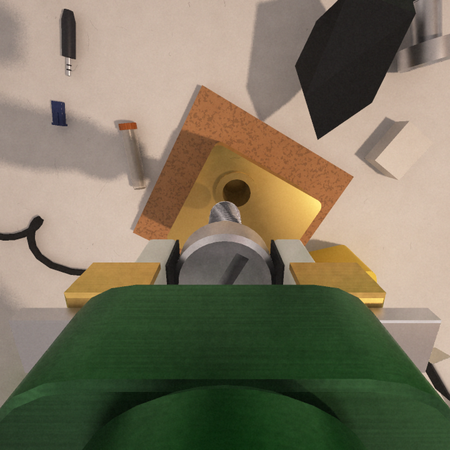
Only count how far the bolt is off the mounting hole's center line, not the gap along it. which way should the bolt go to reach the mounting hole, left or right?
right
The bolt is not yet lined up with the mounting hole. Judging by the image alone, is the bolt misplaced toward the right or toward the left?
Toward the left
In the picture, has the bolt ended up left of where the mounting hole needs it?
Yes
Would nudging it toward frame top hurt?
No
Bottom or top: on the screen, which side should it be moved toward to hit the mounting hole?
top
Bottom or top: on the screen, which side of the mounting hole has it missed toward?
bottom
